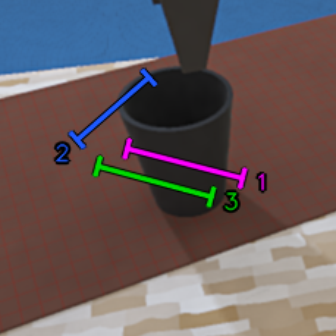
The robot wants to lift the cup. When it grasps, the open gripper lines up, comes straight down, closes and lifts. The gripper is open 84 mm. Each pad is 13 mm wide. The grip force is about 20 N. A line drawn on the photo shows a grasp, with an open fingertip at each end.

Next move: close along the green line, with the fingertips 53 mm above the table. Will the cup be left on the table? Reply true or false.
true
